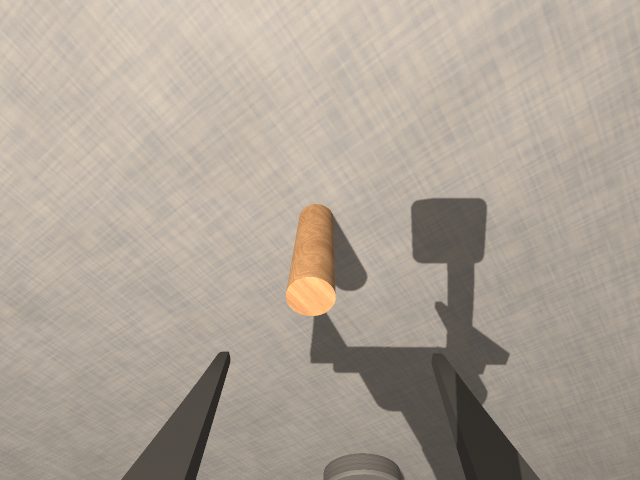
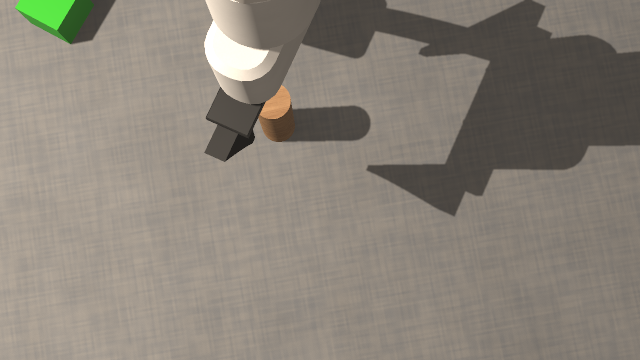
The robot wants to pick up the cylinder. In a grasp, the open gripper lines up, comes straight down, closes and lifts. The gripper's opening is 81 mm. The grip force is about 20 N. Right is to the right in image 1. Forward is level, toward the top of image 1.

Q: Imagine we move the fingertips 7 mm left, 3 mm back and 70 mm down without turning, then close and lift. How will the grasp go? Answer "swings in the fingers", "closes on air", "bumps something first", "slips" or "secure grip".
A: secure grip
